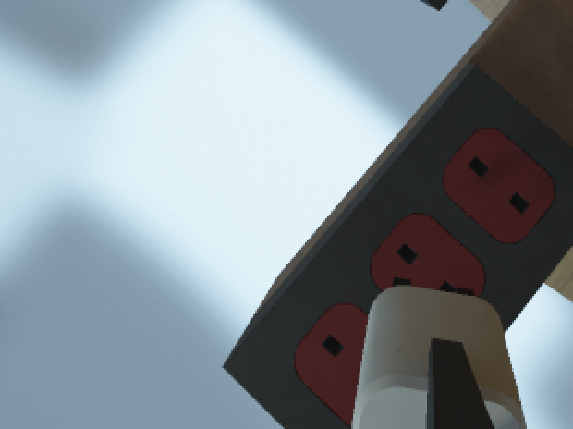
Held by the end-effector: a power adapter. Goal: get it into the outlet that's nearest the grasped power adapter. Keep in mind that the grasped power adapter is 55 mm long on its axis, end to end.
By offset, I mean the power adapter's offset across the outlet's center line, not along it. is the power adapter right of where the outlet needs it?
yes
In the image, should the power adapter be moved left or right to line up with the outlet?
Left
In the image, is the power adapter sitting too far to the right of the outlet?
Yes
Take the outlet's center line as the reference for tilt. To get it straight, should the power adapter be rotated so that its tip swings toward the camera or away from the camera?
Away from the camera
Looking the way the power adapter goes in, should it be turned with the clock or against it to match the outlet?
With it
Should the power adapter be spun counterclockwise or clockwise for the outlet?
Clockwise
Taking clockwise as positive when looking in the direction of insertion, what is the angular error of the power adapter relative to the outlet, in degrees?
-31.7°
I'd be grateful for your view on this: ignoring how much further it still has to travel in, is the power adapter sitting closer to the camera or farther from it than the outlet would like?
closer
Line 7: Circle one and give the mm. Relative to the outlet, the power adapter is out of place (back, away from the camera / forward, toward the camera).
Forward, toward the camera, 6.5 mm
